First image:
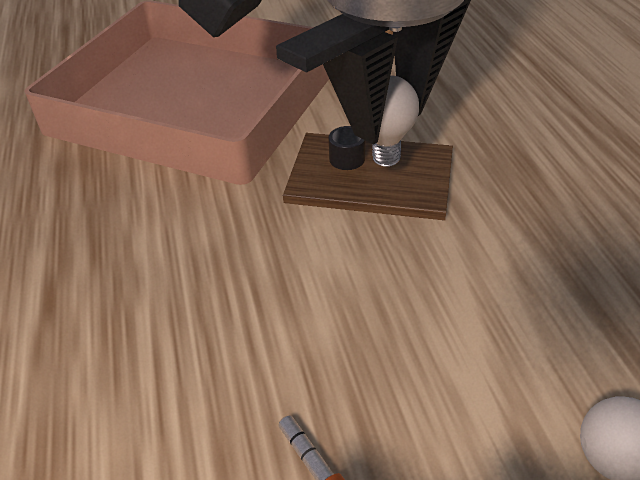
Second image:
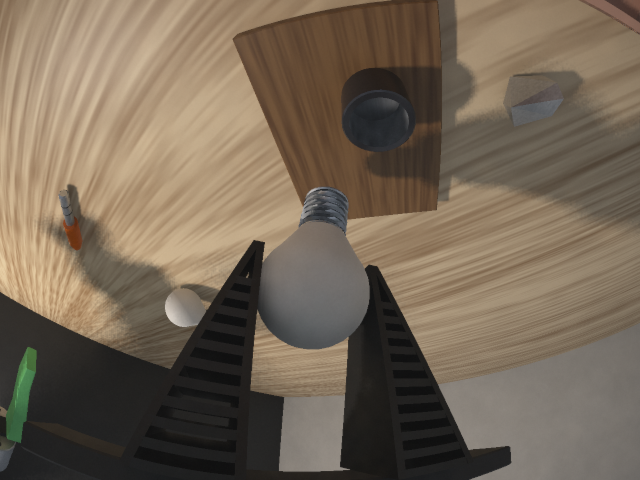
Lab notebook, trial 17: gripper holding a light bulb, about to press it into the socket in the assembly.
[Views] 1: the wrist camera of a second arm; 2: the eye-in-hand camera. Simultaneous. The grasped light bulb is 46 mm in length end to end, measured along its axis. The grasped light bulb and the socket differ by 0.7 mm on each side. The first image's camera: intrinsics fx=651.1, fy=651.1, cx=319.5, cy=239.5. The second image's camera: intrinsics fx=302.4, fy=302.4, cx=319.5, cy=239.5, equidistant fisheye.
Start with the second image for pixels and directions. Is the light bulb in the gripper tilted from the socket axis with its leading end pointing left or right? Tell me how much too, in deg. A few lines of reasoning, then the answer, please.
Leading end at [327, 200]
30 mm back along its center line: [312, 288]
If it were straight, that would be at [323, 288]
The difference has a component of 10.3 px left
At about 3.91 px/mm, that's 10.3 / 3.91 = 2.6 mm
Its back end leans asin(2.6 / 30) = 5° that way, so its leading end points right
Answer: Right, 5°

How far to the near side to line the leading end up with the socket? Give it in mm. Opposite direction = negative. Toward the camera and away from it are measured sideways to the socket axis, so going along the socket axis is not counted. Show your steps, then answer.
The second image: leading end at [327, 200], socket at [379, 123]
The first image: leading end at [386, 157], socket at [346, 136]
Let g be the gap along the axis, d the offset away from the second image's camera, and s the offset to the right in the second image
s ≈ -15.6 mm
In the second image it looks 20.4 mm out along the axis: 0.54 g + 0.83 d + 0.15 s = 20.4
In the first image it looks -10.9 mm out along the axis: 0.81 g - 0.18 d + 0.56 s = -10.9
Solving: g = 3.0 mm, d = 25.5 mm
Answer: 25.5

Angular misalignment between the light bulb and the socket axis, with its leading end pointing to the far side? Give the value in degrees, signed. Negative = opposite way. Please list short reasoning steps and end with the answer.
Leading end at [327, 200]
30 mm back along its center line: [312, 288]
If it were straight, that would be at [323, 288]
The difference has a component of 0.2 px to the far side
At about 1.8 px/mm, that's 0.2 / 1.8 = 0.1 mm
Its back end leans asin(0.1 / 30) = 0° that way
Answer: 0
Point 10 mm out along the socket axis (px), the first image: [346, 120]
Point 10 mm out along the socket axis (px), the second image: [383, 146]
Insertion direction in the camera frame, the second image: [0.05, -0.81, 0.58]
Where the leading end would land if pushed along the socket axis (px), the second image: [327, 193]
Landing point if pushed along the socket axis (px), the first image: [386, 162]
